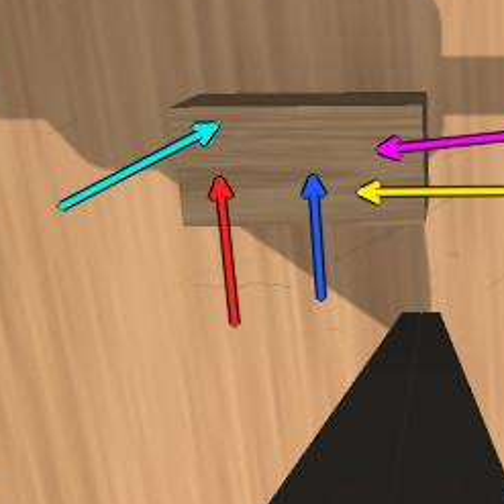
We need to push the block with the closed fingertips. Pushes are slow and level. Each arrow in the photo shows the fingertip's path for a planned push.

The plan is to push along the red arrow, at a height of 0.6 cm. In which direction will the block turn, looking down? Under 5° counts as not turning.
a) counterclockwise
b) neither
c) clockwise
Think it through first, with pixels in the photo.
The push goes from [234, 323] to [219, 180].
In the photo, it goes mostly up.
The center of mass is at [308, 157].
The push's line passes left of the center of mass.
Pushing up, left of the center of mass, turns it clockwise.
Answer: c
